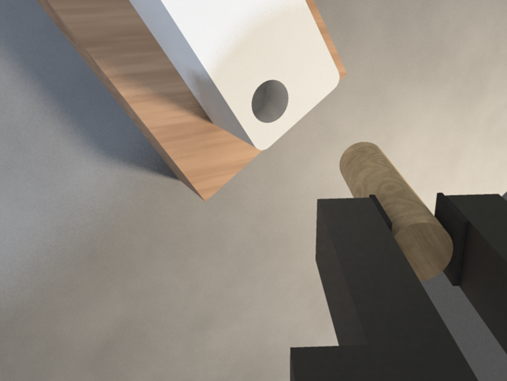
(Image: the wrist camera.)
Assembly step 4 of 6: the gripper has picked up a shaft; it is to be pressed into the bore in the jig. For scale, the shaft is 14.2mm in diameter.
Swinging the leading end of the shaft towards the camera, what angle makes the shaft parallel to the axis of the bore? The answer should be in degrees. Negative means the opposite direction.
26.7
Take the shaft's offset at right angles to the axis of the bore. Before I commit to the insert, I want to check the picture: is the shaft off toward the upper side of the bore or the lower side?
It's off toward the lower side in the picture.
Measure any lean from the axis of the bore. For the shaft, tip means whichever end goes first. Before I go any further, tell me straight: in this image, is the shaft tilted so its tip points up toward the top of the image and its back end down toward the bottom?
Yes
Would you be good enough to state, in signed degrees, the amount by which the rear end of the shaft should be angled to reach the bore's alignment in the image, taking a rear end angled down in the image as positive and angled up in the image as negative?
-11.4°
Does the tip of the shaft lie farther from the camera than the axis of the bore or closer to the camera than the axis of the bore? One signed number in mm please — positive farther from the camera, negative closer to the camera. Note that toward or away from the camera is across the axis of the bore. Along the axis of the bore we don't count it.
15.7
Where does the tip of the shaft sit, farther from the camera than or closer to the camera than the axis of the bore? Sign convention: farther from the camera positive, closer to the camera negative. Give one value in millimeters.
15.7
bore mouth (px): [270, 101]
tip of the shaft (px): [362, 163]
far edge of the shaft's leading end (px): [381, 174]
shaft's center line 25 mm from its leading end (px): [382, 195]
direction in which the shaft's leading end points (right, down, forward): [-0.03, -0.38, 0.92]
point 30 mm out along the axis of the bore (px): [324, 124]
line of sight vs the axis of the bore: 35.3 degrees
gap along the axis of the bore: 36.1 mm
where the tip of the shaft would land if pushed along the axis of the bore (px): [295, 132]
